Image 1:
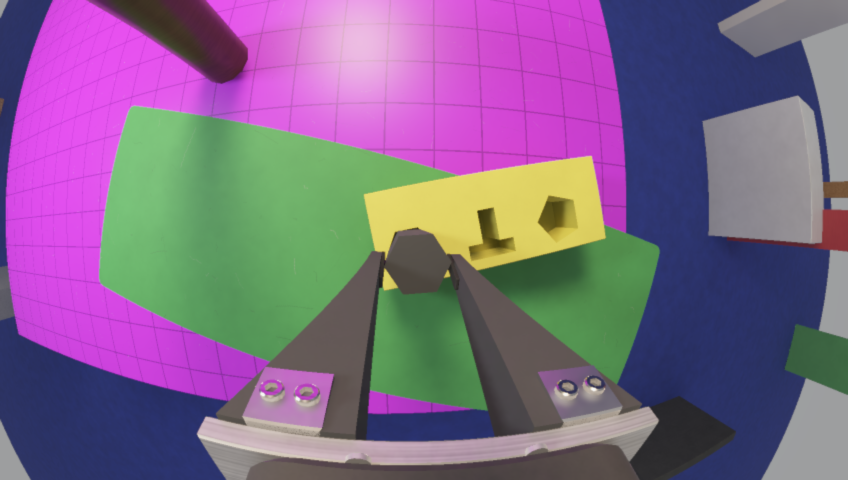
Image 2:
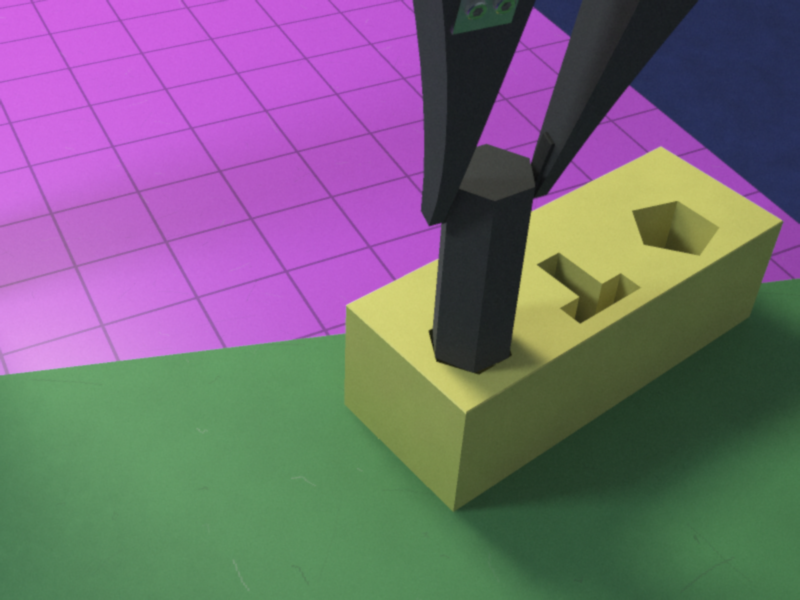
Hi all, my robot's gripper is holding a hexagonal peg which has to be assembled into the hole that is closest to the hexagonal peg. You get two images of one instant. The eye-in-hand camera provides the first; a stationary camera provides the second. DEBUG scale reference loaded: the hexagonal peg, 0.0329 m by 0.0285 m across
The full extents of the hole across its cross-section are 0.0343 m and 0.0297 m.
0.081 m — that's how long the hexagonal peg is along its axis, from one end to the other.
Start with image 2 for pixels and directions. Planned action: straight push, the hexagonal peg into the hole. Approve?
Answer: Not yet. Roll the hexagonal peg 8 degrees counterclockwise, as seen from its rear end. Then slide it straight in.
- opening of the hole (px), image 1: (410, 249)
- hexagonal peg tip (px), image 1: (410, 249)
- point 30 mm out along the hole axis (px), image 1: (412, 253)
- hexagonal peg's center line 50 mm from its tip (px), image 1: (414, 257)
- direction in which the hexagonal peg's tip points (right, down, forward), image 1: [-0.08, -0.06, 0.99]
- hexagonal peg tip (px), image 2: (470, 342)
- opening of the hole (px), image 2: (469, 342)
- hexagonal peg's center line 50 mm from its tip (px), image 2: (482, 242)
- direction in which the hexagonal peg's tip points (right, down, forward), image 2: [-0.04, 0.73, 0.68]
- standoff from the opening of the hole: 0.2 mm
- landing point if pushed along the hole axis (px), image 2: (470, 342)
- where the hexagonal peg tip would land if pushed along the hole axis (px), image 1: (410, 249)
